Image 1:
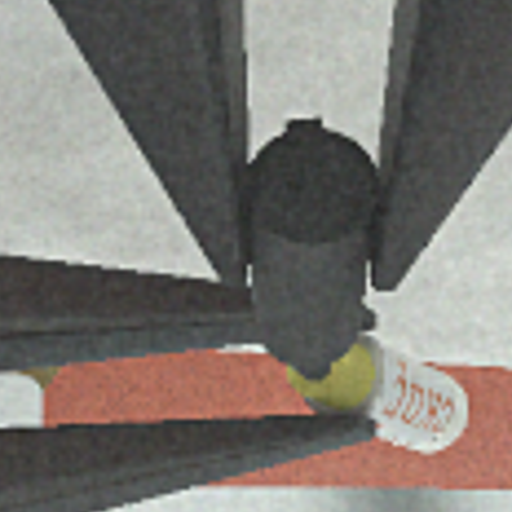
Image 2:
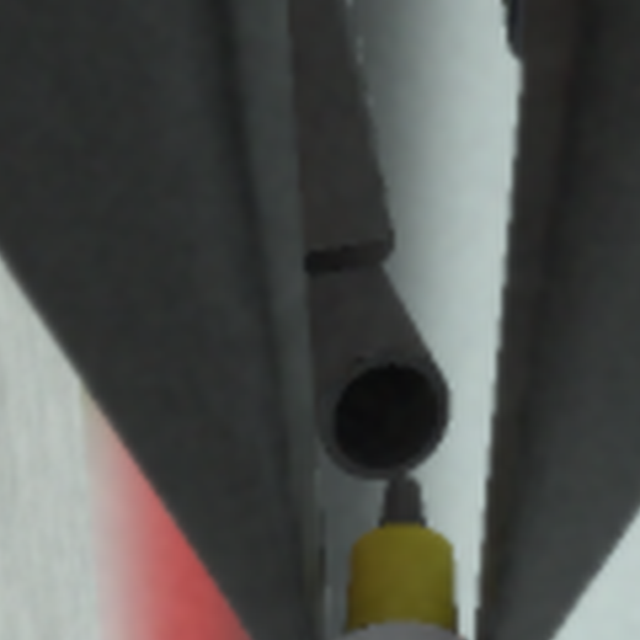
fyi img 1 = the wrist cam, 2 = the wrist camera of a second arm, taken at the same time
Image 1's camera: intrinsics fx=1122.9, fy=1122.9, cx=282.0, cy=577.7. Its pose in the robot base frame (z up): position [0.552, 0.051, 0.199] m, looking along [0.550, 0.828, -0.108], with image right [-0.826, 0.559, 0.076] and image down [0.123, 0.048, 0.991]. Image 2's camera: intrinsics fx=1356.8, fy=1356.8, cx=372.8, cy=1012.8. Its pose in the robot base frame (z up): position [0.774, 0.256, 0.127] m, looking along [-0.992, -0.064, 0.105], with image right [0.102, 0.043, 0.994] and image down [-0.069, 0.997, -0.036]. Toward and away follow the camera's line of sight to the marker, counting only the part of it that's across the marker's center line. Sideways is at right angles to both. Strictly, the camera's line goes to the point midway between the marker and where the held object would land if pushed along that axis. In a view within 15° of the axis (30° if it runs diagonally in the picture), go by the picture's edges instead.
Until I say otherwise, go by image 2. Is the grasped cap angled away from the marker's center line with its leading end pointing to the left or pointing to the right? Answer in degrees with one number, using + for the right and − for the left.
15
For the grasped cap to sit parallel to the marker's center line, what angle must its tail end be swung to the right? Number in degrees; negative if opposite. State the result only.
15
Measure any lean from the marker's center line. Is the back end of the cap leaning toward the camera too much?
No
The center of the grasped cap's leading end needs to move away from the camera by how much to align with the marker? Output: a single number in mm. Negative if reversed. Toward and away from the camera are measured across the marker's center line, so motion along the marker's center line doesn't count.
-8.0
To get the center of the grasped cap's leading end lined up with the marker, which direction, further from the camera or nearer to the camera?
nearer
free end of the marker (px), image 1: (295, 355)
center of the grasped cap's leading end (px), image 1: (307, 320)
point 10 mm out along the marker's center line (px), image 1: (267, 344)
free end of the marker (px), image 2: (402, 485)
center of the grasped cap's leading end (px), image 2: (386, 418)
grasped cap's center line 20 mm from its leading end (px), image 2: (344, 332)
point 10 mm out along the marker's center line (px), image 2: (403, 399)
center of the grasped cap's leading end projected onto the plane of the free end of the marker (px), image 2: (384, 530)
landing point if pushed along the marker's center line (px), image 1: (344, 338)
